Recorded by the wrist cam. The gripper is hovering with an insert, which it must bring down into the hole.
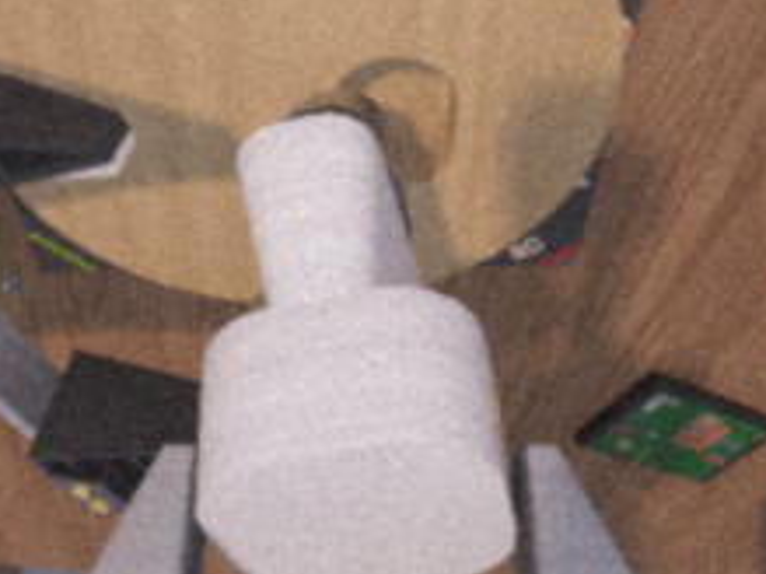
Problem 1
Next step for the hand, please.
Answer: Swing the insert's rear end 3 degrees left, pivoting on its tip. Roll it 14 degrees clockwise, as seen from its rear end. Shift the insert 8.5 mm right. Then push it straight in.
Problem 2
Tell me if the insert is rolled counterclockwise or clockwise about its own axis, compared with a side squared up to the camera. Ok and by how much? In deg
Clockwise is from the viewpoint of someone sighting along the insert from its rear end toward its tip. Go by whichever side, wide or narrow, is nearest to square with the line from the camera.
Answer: 13 degrees counterclockwise
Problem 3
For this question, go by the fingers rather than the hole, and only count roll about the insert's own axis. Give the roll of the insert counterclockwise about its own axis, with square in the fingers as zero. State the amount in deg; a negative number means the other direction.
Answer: 14
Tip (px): (343, 149)
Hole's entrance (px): (394, 129)
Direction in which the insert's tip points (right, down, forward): [-0.04, -0.89, 0.46]
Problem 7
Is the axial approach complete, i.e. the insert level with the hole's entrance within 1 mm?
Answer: No
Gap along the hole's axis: 5.6 mm
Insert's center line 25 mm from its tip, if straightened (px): (341, 258)
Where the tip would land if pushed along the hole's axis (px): (344, 128)
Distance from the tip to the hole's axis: 8.5 mm
